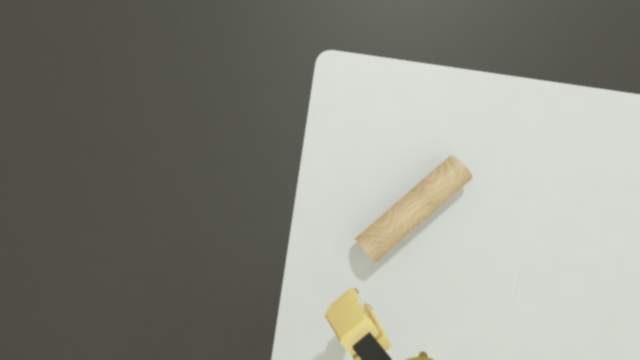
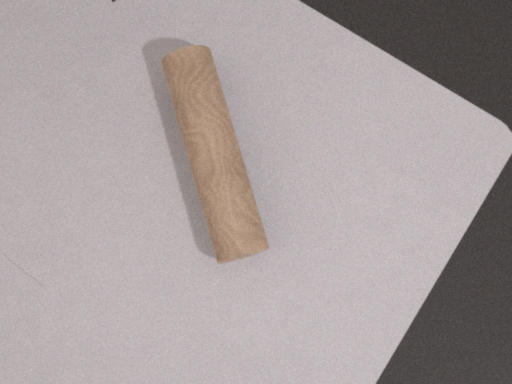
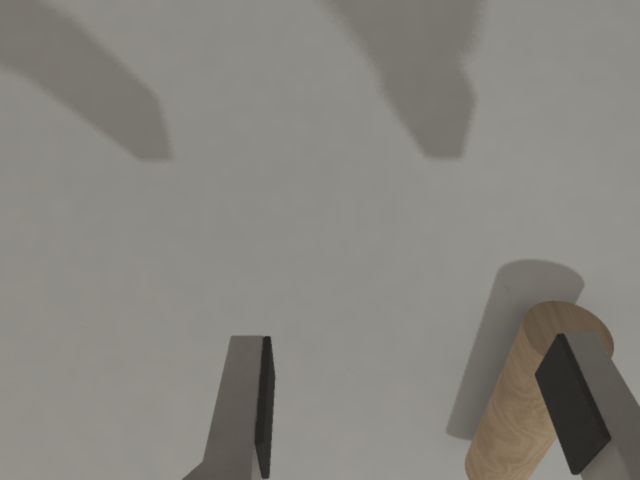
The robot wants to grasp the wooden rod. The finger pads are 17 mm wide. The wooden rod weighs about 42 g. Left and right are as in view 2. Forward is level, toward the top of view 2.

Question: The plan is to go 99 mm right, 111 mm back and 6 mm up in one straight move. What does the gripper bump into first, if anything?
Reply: Nothing
